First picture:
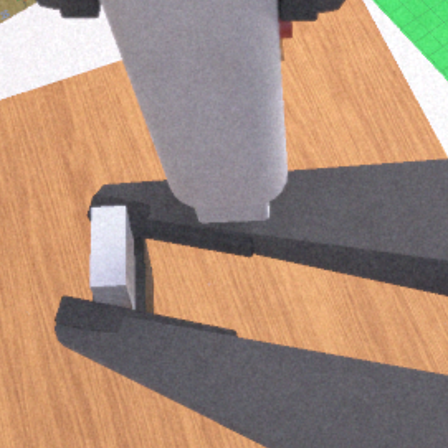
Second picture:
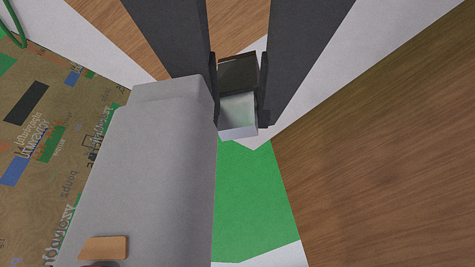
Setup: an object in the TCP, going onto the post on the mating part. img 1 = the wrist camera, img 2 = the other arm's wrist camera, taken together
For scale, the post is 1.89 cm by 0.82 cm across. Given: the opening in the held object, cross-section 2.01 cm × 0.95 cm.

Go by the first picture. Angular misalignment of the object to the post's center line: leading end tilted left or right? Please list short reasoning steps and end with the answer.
Leading end at (232,168)
50 mm back along its center line: (209,56)
If it were straight, that would be at (238,55)
The difference has a component of 28.4 px left
At about 5.17 px/mm, that's 28.4 / 5.17 = 5.5 mm
Its rear end leans asin(5.5 / 50) = 6° that way, so its leading end points right
Answer: right
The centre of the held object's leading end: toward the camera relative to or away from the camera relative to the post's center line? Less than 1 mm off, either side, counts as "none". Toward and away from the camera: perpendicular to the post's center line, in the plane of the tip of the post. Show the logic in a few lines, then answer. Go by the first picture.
The first picture: leading end at (232,168), post at (108,244)
The second picture: leading end at (175,95), post at (237,133)
Let g be the gap along the axis, d the offset away from the first picture's camera, and s the offset to the right in the first picture
s ≈ 31.6 mm
In the first picture it looks 6.7 mm out along the axis: 0.36 g + 0.9 d - 0.23 s = 6.7
In the second picture it looks -14.6 mm out along the axis: 0.77 g + 0.22 d - 0.6 s = -14.6
Solving: g = 1.4 mm, d = 15.0 mm
Answer: away
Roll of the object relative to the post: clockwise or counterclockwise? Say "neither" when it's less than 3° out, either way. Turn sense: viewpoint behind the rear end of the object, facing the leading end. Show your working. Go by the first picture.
Across its leading end, its midline runs from (198,169) to (266,166)
Matched to the post, that would run from (198,172) to (266,164)
So it's rolled about 4° clockwise
Answer: clockwise
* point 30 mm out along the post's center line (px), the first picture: (91,192)
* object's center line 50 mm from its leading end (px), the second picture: (147,231)
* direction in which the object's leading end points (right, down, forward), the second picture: [0.00, -0.84, 0.55]
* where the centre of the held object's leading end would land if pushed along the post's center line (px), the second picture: (176,93)
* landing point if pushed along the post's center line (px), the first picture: (232,170)
